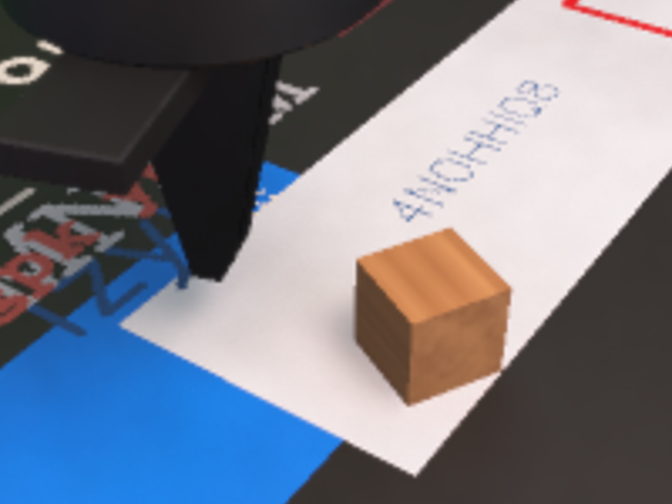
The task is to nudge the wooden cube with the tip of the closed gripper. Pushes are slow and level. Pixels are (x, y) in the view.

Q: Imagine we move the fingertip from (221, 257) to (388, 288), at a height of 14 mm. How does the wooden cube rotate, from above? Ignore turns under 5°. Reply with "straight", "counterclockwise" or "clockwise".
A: straight
